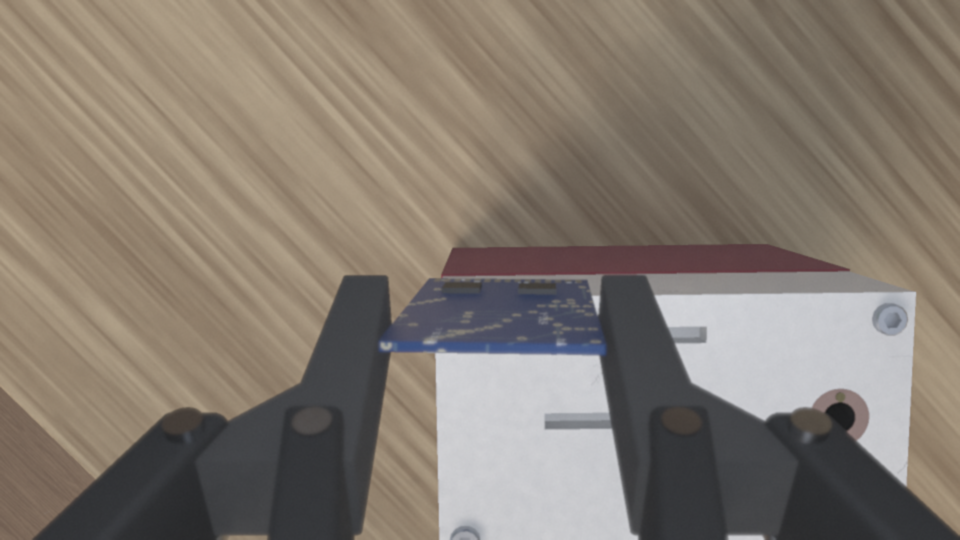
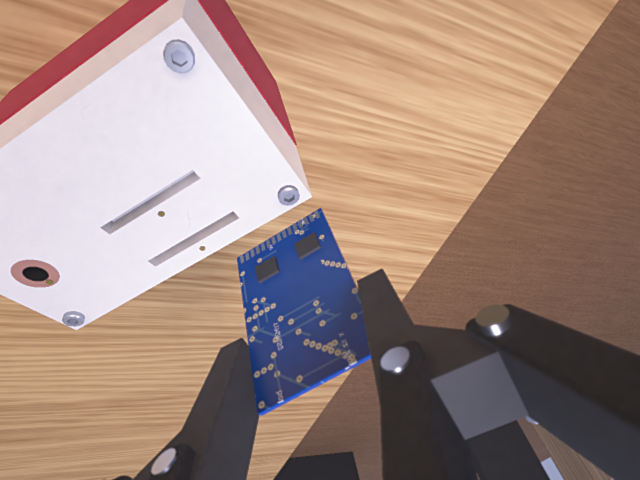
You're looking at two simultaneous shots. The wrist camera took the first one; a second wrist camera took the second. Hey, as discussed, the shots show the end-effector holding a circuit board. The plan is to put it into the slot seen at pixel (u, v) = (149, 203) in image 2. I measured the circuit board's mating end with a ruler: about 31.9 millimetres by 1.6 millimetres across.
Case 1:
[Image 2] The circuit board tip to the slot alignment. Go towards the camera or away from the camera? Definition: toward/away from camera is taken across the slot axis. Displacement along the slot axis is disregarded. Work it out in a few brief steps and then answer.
Image 2: leading end at [279, 234], slot at [149, 203]
Image 1: leading end at [507, 282], slot at [624, 420]
Let g be the gap along the axis, d the offset away from image 2's camera, and s the offset to the right in image 2
s ≈ 37.7 mm
In image 2 it looks 2.1 mm out along the axis: 0.62 g + 0.76 d - 0.2 s = 2.1
In image 1 it looks -8.1 mm across the axis (right is positive): 0.9 d - 0.44 s = -8.1
Solving: g = 4.0 mm, d = 9.4 mm
Final answer: towards
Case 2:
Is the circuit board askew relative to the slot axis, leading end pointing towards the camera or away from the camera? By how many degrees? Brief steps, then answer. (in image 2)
Leading end at [279, 234]
50 mm back along its center line: [317, 370]
If it were straight, that would be at [307, 379]
The difference has a component of 7.4 px towards the camera
At about 2.33 px/mm, that's 7.4 / 2.33 = 3.2 mm
Its back end leans asin(3.2 / 50) = 4° that way, so its leading end points away from the camera
Final answer: away, 4°
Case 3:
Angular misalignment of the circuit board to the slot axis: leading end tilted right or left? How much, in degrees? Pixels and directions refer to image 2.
left, 2°
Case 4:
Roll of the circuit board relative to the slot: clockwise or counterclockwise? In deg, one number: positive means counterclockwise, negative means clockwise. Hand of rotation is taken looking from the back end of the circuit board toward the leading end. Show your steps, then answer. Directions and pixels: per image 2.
Across its leading end, its midline runs from [238, 258] to [321, 208]
Matched to the slot, that would run from [238, 259] to [321, 208]
So it's rolled about 1° clockwise
Final answer: -1
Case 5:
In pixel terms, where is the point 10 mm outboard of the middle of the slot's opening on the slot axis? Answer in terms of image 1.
[632, 435]
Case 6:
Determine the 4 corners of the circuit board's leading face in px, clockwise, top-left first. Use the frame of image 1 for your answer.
[429, 277], [587, 279], [587, 287], [429, 285]
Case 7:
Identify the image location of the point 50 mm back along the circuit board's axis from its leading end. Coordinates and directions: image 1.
[492, 343]
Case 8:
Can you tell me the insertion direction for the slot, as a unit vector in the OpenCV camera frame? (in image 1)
[0.00, -0.12, 0.99]
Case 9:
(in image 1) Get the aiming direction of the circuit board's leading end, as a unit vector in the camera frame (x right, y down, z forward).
[0.07, -0.15, 0.99]
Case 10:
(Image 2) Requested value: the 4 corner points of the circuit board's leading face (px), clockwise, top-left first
[236, 257], [320, 207], [322, 210], [239, 260]
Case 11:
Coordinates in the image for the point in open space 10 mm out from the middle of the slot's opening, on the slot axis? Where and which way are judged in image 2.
[145, 226]
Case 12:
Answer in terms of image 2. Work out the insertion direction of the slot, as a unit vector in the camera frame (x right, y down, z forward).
[-0.21, -0.67, 0.71]
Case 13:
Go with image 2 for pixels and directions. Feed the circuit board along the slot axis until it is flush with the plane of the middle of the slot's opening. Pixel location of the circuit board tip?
[277, 226]
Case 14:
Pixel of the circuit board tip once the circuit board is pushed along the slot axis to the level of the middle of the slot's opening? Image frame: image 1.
[507, 279]
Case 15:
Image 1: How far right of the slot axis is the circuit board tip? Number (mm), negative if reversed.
-24.8
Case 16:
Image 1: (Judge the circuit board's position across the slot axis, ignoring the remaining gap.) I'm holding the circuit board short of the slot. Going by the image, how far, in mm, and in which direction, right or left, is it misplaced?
24.8 mm, left
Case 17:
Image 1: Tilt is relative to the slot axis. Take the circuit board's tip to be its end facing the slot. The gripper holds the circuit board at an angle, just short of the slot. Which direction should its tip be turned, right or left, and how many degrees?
Left, 4 degrees
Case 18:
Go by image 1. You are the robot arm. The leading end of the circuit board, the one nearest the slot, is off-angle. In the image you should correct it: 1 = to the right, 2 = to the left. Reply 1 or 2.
2
